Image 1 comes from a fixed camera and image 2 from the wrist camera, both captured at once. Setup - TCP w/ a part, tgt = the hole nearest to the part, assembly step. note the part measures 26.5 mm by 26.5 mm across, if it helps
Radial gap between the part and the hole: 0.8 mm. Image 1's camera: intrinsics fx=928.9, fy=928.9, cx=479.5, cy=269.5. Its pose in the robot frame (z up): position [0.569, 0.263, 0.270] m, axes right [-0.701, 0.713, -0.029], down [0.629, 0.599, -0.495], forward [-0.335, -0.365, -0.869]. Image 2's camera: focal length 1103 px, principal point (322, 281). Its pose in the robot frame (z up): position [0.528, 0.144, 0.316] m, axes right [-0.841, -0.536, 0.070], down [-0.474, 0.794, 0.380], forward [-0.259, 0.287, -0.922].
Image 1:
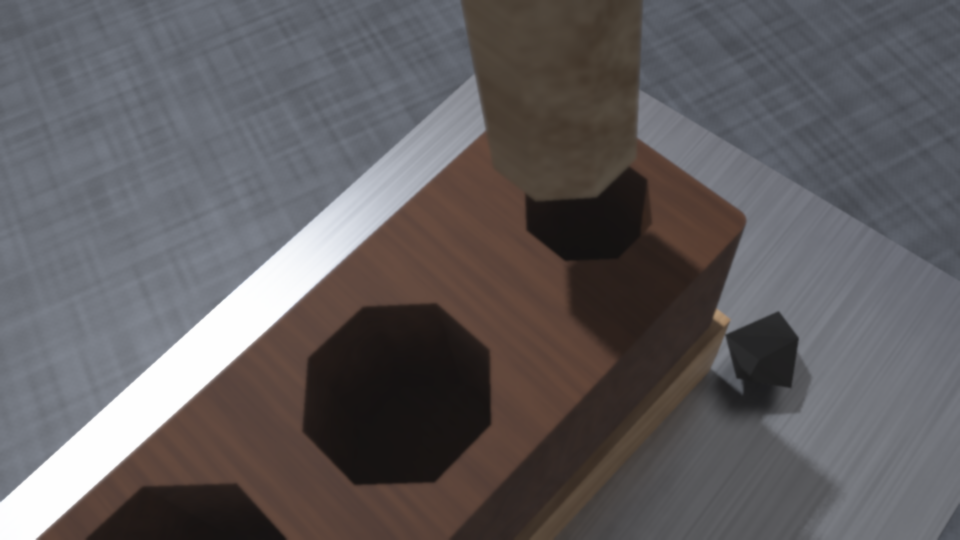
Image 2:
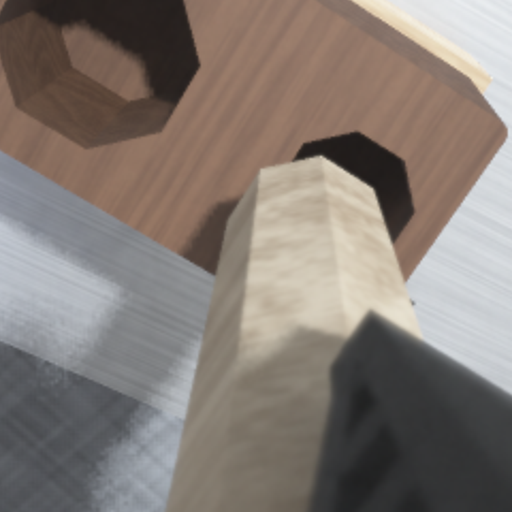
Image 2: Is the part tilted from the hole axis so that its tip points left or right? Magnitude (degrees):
2 deg left
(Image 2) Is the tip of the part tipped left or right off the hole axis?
Left
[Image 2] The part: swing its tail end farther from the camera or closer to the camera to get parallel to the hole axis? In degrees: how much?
2 deg farther
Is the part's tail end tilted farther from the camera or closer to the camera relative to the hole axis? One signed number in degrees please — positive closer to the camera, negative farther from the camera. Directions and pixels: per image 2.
2
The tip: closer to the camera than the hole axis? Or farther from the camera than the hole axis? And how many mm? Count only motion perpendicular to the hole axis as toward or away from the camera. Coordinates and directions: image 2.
4 mm closer
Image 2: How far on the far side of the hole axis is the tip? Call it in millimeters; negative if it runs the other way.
-4
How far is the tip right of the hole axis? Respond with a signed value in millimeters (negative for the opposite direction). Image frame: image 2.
-8
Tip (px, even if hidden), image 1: (563, 143)
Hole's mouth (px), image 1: (587, 204)
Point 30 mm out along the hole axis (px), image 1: (589, 128)
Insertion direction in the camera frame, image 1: [0.09, 0.44, 0.89]
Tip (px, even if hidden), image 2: (306, 231)
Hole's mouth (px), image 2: (344, 200)
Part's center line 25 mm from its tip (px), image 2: (309, 271)
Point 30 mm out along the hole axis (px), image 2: (348, 244)
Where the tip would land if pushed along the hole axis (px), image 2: (309, 182)
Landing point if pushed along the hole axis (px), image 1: (564, 231)
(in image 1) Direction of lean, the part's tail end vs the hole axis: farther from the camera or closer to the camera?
Farther
